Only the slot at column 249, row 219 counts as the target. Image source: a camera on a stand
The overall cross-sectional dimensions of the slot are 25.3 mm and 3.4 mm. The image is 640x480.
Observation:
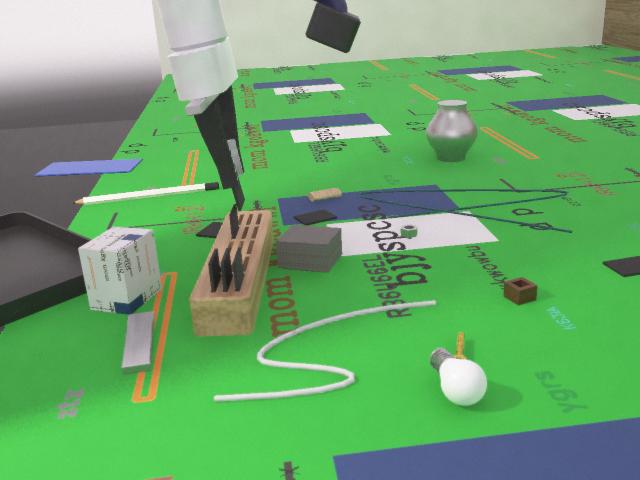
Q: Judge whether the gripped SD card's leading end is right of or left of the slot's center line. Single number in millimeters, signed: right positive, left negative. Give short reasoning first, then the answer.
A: Leading end at (241, 205), slot at (249, 219)
Gap along the axis ≈ 20.0 mm
Pushed straight in, it lands at (244, 230)
Its miss has a component of 6.5 px left
Scale that way ≈ 1.29 px/mm
Offset = 6.5 / 1.29 = 5.0 mm
Answer: -5.0
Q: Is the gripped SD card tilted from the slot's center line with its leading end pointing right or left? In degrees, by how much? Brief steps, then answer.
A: Leading end at (241, 205)
10 mm back along its center line: (238, 193)
If it were straight, that would be at (240, 192)
The difference has a component of 2.4 px left
At about 1.35 px/mm, that's 2.4 / 1.35 = 1.8 mm
Its top leans asin(1.8 / 10) = 10° that way, so its leading end points right
Answer: right, 10°
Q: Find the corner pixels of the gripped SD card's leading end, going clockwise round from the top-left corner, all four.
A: (242, 200), (245, 199), (241, 210), (238, 211)
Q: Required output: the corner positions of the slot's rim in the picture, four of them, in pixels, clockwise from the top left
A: (249, 213), (253, 213), (250, 224), (245, 224)
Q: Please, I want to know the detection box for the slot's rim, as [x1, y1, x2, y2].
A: [245, 213, 253, 224]
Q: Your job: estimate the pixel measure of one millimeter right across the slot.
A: 1.3
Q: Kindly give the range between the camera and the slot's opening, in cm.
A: 53.7 cm
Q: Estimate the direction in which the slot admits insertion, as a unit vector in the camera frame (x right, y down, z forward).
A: [0.05, 0.93, 0.37]
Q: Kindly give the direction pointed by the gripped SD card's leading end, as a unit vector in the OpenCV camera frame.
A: [0.23, 0.90, 0.38]
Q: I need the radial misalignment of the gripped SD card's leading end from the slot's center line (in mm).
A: 24.6 mm
